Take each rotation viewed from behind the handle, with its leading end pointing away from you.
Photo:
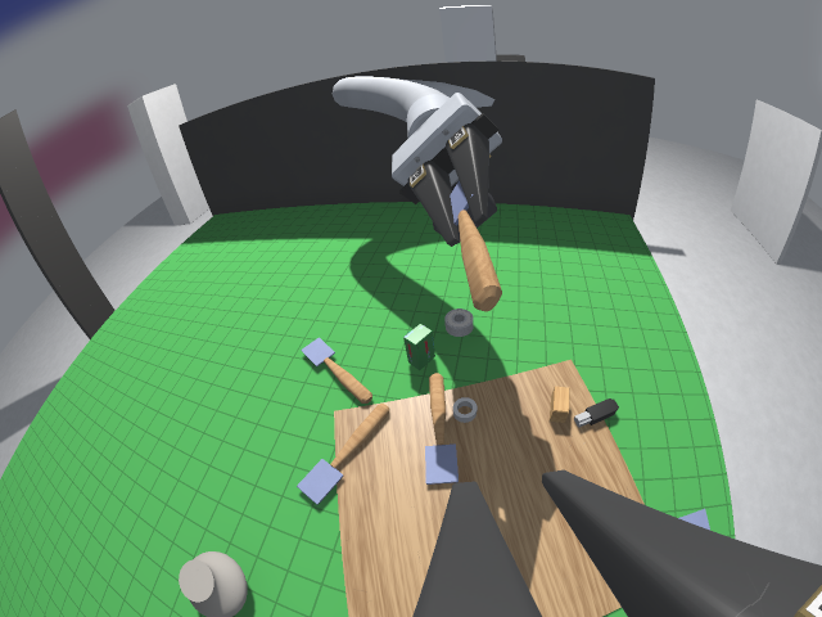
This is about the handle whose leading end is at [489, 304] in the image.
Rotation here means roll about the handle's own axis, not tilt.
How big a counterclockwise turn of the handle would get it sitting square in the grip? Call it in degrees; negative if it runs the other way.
16
